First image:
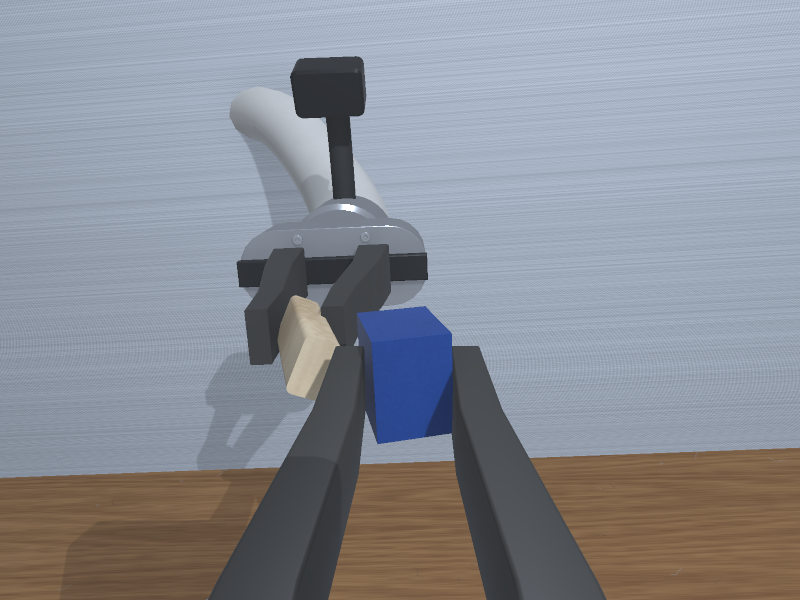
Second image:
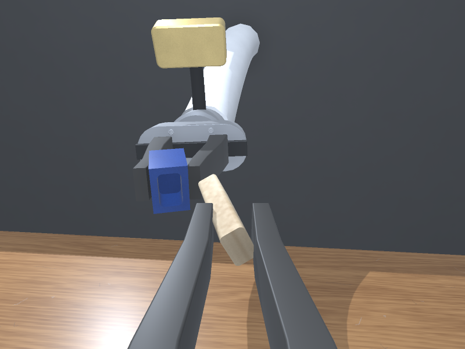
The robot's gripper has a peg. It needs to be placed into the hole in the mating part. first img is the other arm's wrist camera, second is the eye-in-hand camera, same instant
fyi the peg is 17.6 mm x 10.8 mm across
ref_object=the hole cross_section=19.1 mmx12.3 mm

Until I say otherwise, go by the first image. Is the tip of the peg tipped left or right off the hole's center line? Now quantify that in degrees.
3° right
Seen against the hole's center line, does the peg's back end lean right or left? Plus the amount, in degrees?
3° left
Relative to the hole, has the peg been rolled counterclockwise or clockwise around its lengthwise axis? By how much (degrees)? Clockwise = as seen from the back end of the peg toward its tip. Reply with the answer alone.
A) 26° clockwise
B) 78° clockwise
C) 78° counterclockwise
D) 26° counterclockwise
D
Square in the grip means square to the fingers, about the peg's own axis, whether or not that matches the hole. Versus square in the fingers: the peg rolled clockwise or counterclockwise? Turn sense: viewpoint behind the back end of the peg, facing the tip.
counterclockwise
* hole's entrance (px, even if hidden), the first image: (393, 354)
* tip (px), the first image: (314, 368)
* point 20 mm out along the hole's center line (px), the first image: (381, 333)
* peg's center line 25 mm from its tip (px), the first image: (304, 342)
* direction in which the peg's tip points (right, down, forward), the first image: [0.27, 0.22, -0.94]
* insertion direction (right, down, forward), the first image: [0.22, 0.23, -0.95]
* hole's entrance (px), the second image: (170, 190)
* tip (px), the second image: (213, 190)
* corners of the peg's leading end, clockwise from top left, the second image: (196, 183), (214, 172), (229, 197), (211, 207)
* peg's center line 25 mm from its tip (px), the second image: (224, 214)
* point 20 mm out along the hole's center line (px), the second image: (172, 209)
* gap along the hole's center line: 0.10 cm
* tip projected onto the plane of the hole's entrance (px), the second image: (212, 189)
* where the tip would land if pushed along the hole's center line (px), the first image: (314, 370)
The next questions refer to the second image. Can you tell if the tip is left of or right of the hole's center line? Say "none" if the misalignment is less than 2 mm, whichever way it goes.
right
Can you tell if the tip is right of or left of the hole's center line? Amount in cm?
2.20 cm right
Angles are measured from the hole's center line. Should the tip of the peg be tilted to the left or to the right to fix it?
The tip should be tilted to the right.
